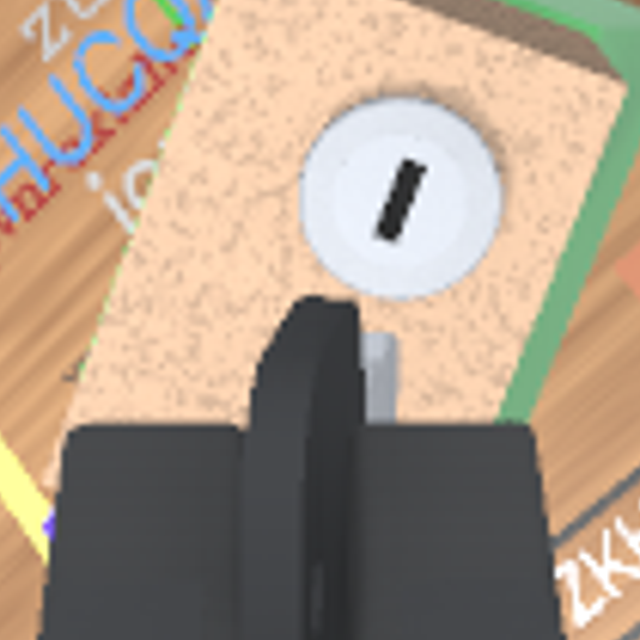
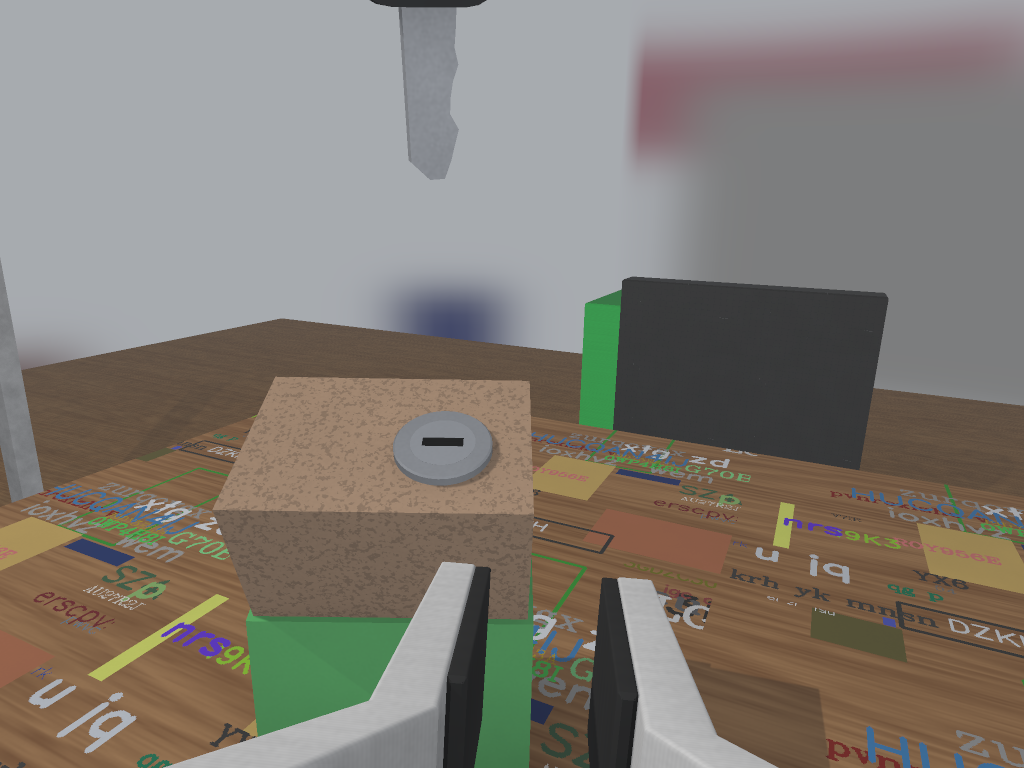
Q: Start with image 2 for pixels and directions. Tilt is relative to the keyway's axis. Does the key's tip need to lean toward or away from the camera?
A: It needs to lean away from the camera.
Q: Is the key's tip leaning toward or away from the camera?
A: It's leaning toward the camera.
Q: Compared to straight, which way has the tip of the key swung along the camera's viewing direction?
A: Toward the camera
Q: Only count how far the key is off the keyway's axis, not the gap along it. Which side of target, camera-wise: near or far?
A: Far.
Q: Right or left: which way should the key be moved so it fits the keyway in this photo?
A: left
